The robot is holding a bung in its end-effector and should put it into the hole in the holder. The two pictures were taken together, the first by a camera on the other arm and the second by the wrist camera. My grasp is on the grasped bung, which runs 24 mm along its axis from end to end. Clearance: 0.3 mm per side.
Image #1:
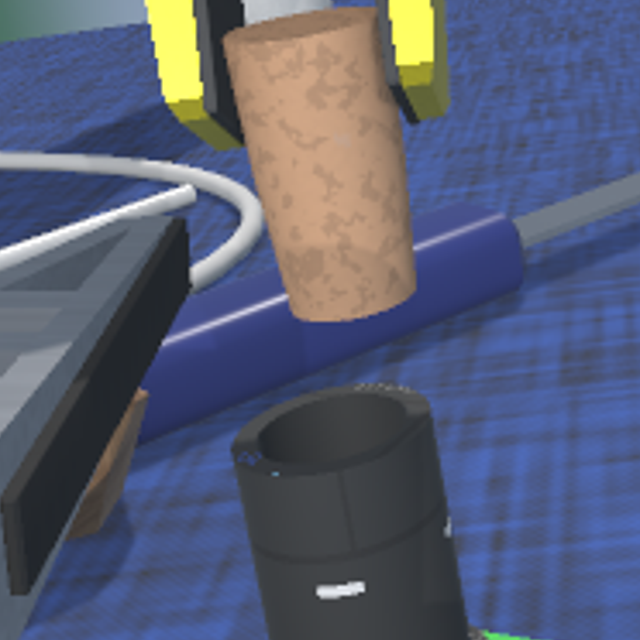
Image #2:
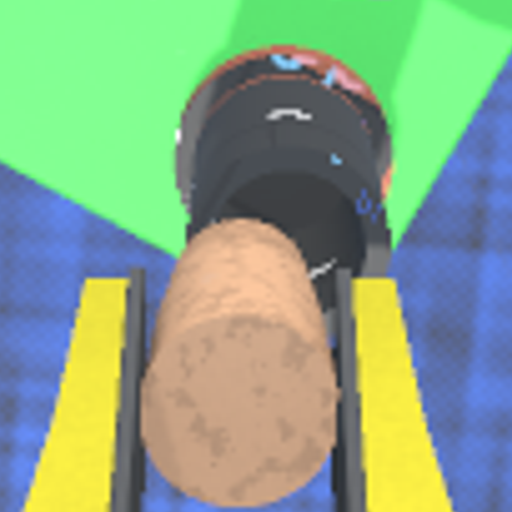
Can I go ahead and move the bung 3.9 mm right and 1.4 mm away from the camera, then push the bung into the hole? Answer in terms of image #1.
Not yet. That move goes the wrong way. Shift the bung 3.9 mm left and 1.4 mm away from the camera. Then slide it straight in.
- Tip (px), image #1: x=354, y=296
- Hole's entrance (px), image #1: x=331, y=427
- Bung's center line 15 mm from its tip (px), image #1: x=323, y=128
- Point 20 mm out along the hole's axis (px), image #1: x=291, y=210
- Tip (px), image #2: x=240, y=285
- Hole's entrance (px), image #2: x=288, y=246
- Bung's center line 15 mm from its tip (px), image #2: x=239, y=359
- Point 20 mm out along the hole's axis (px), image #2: x=293, y=334
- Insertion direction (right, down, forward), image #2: [-0.02, -0.09, 1.00]
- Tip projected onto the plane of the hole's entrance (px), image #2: x=241, y=236
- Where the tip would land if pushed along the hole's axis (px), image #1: x=377, y=423
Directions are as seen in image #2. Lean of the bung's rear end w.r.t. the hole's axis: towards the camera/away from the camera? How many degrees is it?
0°
